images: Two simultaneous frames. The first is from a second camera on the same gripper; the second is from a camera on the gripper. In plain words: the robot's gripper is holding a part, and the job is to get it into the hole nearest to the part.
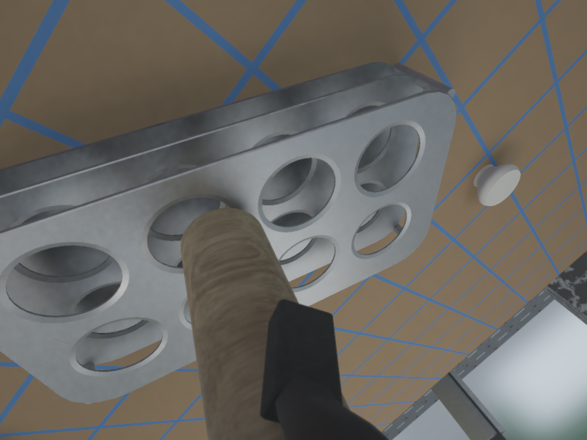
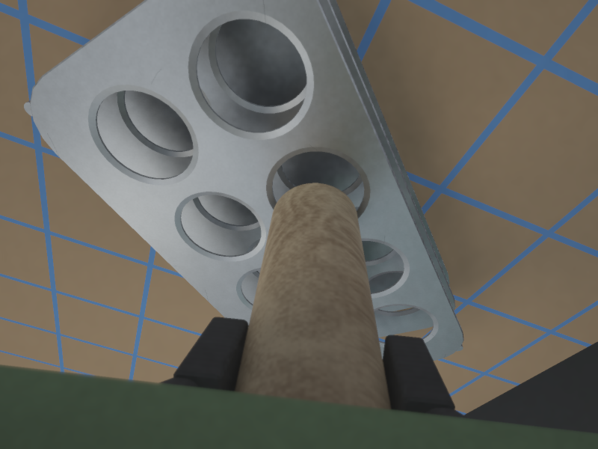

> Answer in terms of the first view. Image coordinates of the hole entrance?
(195, 236)
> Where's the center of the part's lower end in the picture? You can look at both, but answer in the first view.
(223, 244)
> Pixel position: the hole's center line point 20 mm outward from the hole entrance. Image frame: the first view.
(212, 275)
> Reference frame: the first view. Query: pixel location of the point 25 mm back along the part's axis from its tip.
(238, 291)
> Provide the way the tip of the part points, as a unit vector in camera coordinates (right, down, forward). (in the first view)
[-0.33, -0.53, 0.78]
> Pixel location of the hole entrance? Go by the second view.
(317, 193)
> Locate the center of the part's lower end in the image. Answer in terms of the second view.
(314, 222)
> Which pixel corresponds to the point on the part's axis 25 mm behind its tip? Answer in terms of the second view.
(313, 265)
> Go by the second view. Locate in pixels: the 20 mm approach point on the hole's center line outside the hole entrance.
(312, 232)
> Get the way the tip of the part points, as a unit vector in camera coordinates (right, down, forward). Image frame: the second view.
[0.04, -0.53, 0.85]
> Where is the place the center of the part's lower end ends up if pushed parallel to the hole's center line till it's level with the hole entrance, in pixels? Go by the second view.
(315, 215)
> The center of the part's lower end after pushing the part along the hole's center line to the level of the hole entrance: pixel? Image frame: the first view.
(220, 237)
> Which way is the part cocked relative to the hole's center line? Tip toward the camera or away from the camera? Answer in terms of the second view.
Away
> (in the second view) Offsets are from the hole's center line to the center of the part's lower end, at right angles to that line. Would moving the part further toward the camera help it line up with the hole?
Yes
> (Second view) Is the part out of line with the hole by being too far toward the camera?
No
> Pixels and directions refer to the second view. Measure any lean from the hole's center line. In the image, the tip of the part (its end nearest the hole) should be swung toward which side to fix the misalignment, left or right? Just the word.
right
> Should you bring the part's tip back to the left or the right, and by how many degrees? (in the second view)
The right, 3.0°
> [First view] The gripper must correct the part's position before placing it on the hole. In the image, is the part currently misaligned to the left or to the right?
To the right
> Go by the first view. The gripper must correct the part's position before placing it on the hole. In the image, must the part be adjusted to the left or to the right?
To the left
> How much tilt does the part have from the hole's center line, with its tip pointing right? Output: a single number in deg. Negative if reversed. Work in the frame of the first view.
5.9
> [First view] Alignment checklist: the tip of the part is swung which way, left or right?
right
